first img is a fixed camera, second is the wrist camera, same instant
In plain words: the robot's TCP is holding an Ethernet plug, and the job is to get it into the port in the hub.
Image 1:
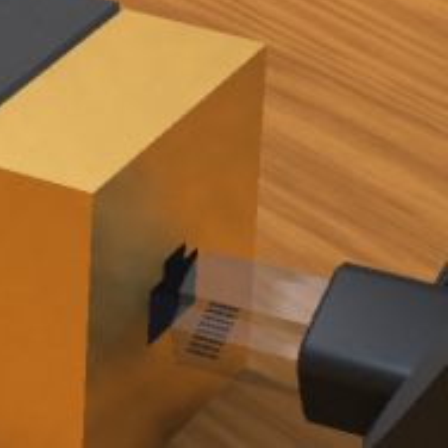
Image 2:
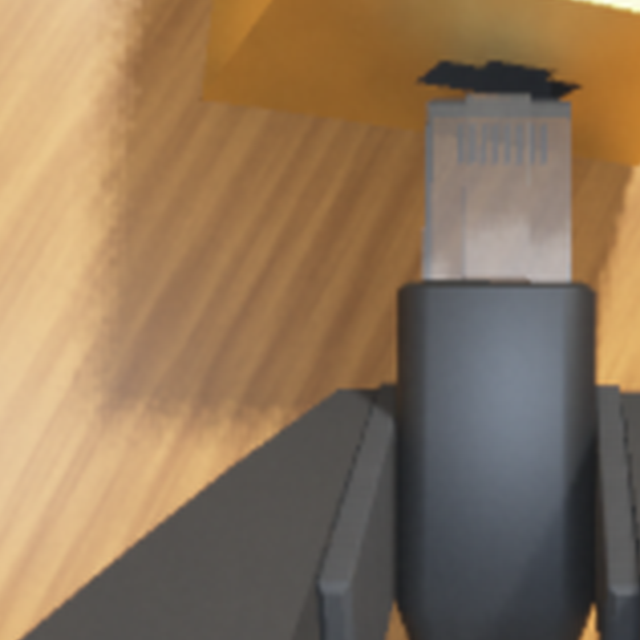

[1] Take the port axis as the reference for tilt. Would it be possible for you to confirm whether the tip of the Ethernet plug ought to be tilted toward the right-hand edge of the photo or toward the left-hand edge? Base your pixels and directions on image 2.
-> It ought to be tilted toward the right-hand edge.

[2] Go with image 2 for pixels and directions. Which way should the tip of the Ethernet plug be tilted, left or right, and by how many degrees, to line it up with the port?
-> Right, 3 degrees

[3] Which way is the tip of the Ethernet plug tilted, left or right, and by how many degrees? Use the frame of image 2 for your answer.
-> Left, 3 degrees

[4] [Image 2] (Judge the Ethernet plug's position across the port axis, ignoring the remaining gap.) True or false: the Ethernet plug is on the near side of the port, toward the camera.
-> False
